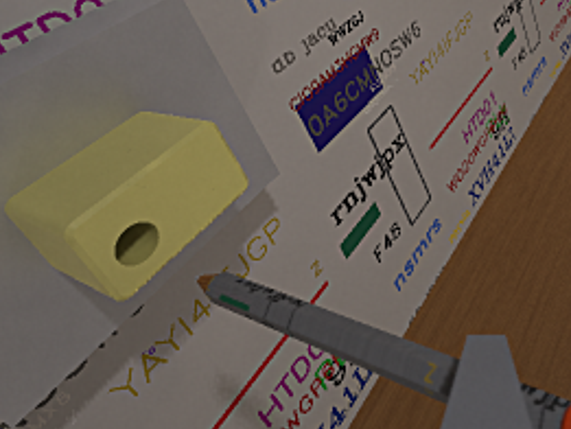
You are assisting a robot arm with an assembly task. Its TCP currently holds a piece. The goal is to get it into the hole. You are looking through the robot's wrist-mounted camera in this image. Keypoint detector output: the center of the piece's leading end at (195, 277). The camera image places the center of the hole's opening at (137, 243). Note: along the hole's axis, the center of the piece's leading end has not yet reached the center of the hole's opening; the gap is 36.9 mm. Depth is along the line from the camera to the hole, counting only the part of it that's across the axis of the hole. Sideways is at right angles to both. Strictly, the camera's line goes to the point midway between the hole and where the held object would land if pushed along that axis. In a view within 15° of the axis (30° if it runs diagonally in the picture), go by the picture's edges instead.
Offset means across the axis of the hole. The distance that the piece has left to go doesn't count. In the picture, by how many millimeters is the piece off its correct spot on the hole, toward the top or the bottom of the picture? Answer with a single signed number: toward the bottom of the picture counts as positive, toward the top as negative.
+2.6 mm

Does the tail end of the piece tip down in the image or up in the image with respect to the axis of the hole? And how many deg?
0°

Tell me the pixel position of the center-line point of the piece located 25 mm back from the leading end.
(244, 297)

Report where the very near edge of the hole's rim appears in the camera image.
(119, 236)

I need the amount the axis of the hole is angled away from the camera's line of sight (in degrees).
32°

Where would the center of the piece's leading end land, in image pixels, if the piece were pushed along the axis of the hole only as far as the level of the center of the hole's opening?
(136, 252)
